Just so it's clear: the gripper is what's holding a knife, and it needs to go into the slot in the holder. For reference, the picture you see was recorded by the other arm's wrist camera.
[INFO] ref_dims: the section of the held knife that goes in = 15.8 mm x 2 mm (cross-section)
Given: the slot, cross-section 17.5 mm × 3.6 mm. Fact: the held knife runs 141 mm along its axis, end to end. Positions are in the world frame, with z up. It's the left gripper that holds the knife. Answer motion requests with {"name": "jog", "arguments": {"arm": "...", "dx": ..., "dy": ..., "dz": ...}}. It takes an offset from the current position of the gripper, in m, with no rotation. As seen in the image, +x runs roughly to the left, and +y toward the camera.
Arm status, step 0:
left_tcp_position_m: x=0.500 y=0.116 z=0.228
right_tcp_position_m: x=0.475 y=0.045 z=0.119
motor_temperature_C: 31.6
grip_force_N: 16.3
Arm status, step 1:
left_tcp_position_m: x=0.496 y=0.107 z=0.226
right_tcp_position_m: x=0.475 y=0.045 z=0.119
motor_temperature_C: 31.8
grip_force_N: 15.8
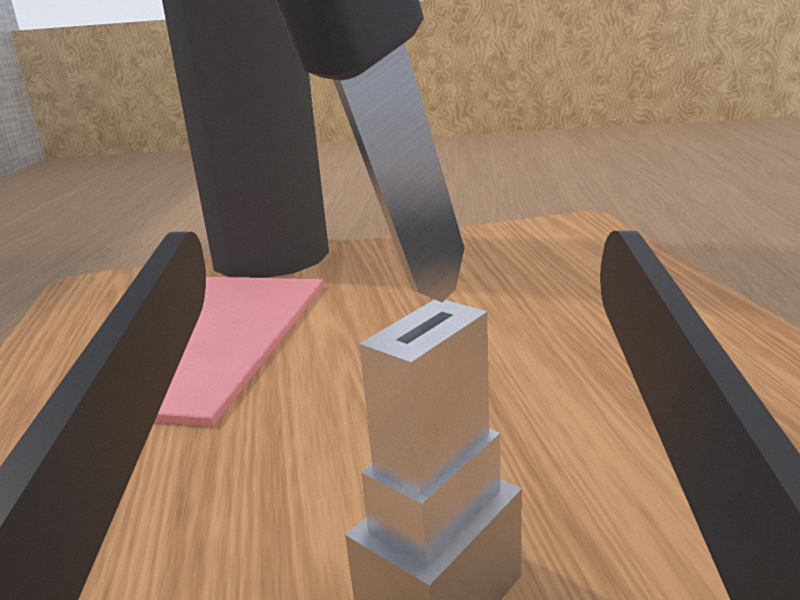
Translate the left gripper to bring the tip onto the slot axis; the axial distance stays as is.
{"name": "jog", "arguments": {"arm": "left", "dx": 0.005, "dy": -0.001, "dz": 0.000}}
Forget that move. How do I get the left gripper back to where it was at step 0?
{"name": "jog", "arguments": {"arm": "left", "dx": 0.004, "dy": 0.009, "dz": 0.002}}
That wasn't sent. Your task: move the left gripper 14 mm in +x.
{"name": "jog", "arguments": {"arm": "left", "dx": 0.014, "dy": 0.000, "dz": 0.000}}
